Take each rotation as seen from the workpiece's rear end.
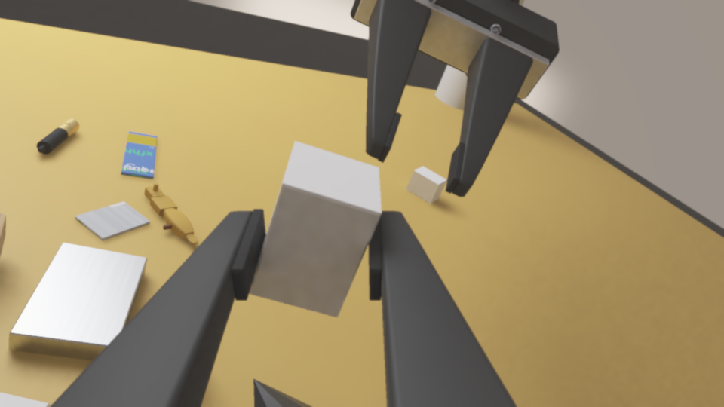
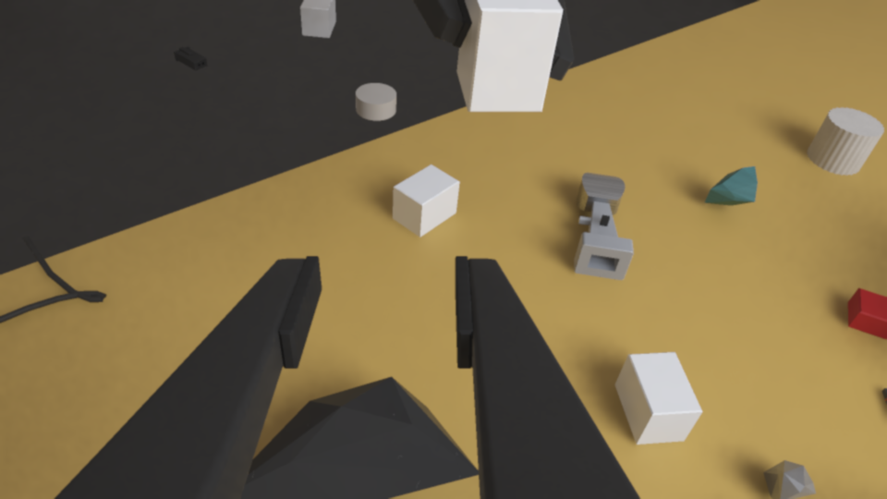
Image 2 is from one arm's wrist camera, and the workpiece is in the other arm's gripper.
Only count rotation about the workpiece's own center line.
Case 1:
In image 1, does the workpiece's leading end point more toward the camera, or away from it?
away
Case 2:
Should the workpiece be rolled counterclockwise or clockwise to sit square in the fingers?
counterclockwise
